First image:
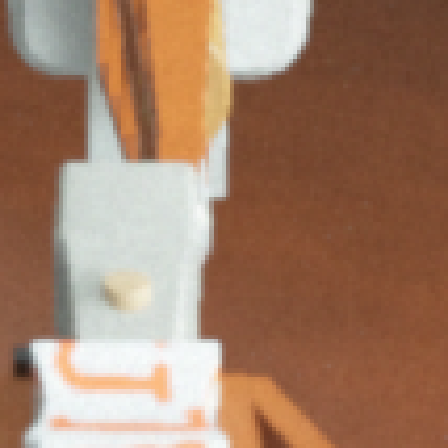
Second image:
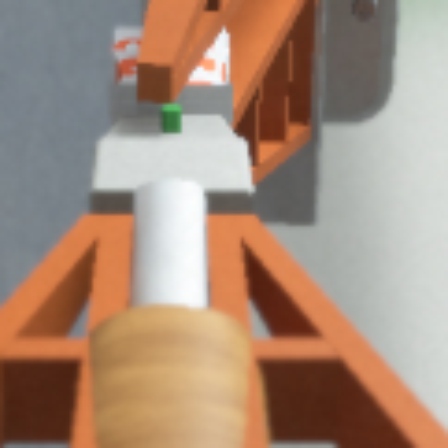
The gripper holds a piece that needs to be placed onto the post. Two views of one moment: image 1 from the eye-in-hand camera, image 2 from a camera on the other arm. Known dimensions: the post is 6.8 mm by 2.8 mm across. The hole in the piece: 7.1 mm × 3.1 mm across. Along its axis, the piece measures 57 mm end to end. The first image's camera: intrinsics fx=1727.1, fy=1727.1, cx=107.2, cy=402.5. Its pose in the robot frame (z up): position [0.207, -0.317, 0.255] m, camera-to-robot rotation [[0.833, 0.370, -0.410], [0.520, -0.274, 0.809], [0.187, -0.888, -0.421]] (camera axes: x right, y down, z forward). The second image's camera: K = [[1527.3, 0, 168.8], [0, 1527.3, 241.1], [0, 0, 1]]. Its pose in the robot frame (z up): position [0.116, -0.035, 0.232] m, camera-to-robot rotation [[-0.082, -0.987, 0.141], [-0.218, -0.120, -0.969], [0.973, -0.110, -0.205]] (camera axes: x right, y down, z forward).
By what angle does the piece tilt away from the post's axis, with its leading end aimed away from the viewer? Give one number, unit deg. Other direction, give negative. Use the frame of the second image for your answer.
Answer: 0

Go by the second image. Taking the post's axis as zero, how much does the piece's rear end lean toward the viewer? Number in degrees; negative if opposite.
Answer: 0

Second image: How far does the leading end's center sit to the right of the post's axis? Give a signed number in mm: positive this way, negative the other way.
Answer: 0

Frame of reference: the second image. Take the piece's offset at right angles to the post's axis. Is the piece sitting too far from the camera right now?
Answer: Yes

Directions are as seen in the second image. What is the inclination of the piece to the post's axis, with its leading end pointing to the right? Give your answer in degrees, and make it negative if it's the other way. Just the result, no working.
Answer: 0
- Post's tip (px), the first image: (195, 240)
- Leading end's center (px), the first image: (126, 241)
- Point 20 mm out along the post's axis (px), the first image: (202, 353)
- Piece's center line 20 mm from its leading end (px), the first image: (125, 355)
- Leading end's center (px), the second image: (171, 247)
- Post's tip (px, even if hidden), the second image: (169, 190)
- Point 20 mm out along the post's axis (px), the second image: (169, 120)
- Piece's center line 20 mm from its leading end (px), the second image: (171, 172)
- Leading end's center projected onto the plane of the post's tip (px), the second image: (171, 249)
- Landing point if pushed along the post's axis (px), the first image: (126, 238)

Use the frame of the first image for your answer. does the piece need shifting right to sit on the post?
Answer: yes

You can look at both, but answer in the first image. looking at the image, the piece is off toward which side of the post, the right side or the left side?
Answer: the left side
